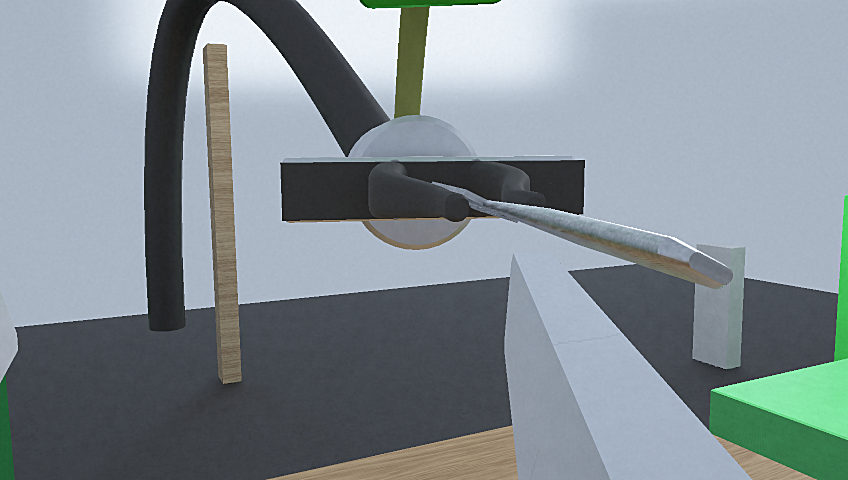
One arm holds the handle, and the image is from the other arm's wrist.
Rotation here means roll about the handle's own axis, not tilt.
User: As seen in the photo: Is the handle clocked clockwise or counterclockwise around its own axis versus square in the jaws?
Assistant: clockwise

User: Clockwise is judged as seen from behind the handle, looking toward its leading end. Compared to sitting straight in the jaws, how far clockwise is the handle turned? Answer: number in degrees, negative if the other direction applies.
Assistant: -26.7

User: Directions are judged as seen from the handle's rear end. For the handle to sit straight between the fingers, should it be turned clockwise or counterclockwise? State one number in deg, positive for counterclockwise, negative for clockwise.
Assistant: -26.7
